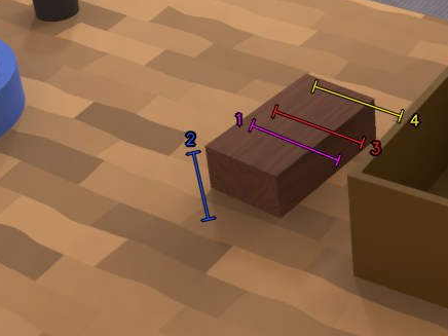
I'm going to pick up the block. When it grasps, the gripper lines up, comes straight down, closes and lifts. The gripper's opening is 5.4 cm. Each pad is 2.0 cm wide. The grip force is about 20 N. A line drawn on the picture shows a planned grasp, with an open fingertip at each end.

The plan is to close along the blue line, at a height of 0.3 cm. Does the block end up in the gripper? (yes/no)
no
